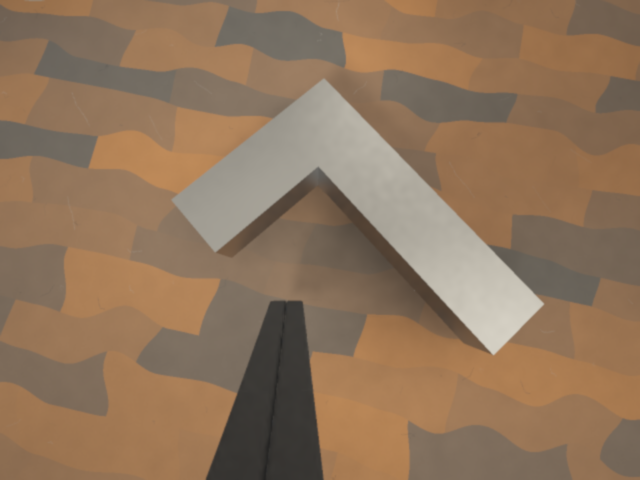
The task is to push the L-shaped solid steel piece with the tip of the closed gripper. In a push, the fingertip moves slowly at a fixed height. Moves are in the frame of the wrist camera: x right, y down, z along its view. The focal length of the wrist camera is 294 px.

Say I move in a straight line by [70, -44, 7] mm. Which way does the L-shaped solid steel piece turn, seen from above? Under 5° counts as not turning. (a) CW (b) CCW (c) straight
b

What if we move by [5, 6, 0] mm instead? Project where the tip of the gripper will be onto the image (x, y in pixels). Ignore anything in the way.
[303, 329]
